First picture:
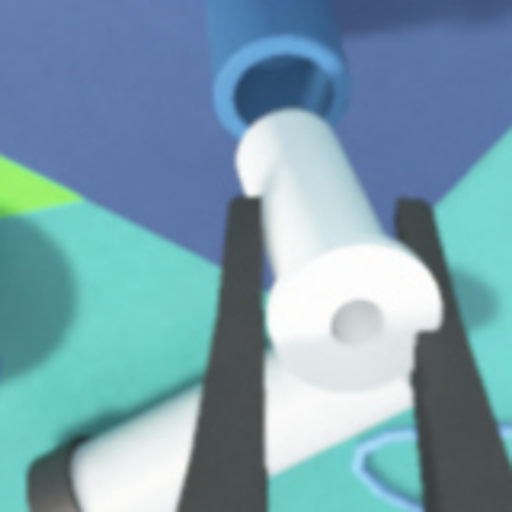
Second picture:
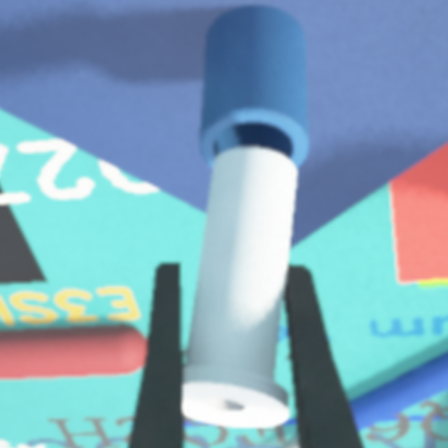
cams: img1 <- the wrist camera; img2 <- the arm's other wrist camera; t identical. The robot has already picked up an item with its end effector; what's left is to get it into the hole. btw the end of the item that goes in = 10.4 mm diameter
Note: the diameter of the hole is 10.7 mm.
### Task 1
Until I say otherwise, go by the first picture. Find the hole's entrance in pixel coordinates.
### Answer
(283, 96)
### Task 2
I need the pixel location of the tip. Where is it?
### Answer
(288, 156)
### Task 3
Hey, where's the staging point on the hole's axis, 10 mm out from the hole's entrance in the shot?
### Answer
(292, 153)
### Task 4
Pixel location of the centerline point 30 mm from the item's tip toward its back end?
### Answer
(354, 316)
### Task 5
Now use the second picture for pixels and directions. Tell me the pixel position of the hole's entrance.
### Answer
(253, 148)
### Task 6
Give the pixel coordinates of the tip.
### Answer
(254, 169)
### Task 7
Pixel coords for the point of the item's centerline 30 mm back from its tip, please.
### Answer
(225, 398)
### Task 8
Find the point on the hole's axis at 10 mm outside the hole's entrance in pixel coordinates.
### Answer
(252, 207)
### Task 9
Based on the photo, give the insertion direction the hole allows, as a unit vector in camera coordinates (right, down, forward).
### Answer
[0.09, -0.74, 0.66]
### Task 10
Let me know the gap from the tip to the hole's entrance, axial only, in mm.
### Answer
6.3 mm
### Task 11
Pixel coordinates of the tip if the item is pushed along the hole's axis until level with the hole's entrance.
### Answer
(255, 132)
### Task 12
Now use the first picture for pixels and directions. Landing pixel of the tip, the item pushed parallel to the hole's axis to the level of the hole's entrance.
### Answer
(282, 121)
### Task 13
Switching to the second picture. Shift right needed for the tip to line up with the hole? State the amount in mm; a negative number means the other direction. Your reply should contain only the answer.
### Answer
-0.2
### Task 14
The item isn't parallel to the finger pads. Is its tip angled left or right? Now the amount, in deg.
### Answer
right, 8°
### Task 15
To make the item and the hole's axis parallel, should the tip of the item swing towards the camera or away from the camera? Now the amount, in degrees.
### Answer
away, 10°
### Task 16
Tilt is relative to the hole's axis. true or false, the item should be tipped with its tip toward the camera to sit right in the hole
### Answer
false
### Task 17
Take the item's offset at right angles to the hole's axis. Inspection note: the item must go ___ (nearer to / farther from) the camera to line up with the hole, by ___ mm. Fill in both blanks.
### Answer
Farther from, 3.2 mm
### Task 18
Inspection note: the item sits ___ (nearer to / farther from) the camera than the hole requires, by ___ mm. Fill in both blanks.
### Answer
Nearer to, 3.2 mm
